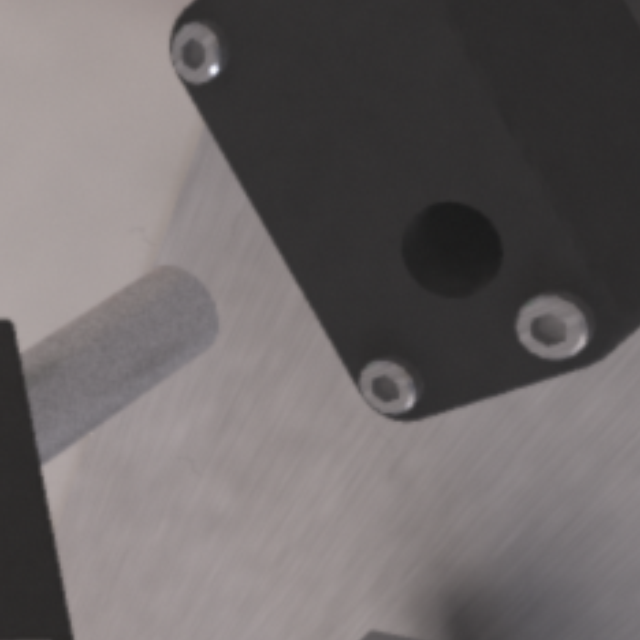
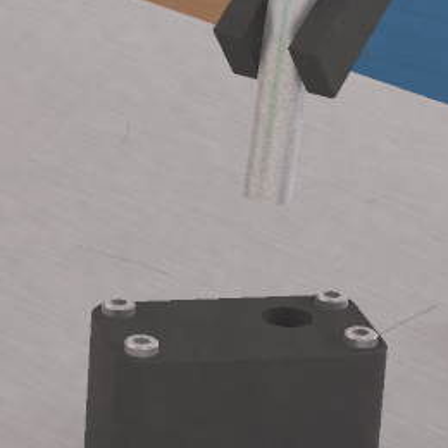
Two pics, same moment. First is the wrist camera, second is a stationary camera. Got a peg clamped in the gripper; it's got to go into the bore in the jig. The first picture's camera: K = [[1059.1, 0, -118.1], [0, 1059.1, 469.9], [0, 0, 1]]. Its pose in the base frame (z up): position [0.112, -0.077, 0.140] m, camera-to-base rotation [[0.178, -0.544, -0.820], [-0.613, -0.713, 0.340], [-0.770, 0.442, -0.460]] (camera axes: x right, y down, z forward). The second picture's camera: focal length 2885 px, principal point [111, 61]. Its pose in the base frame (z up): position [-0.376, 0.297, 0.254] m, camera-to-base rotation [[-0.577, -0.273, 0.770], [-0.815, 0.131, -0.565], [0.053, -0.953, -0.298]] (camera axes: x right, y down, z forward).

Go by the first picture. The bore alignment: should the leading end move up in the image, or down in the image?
Down

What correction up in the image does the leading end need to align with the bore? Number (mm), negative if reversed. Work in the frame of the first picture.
-10

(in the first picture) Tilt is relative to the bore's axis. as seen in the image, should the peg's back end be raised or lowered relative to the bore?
it should be raised.

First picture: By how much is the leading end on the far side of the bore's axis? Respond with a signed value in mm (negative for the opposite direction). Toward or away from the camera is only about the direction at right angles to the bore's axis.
8

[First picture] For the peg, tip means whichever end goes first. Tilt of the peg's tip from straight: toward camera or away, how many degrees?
Toward, 3°

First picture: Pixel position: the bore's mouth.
[450, 250]

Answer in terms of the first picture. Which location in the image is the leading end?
[178, 310]

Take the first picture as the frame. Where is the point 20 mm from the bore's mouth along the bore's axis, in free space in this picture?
[343, 321]

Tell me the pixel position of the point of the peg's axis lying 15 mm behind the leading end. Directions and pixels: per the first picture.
[75, 379]

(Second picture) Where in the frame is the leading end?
[265, 195]

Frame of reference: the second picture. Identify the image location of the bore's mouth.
[287, 317]

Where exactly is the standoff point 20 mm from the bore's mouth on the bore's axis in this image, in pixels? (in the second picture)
[294, 225]

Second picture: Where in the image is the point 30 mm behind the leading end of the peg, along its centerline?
[286, 53]

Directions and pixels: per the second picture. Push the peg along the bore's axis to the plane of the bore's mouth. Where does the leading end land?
[255, 334]

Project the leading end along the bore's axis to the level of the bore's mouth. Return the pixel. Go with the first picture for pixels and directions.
[346, 212]
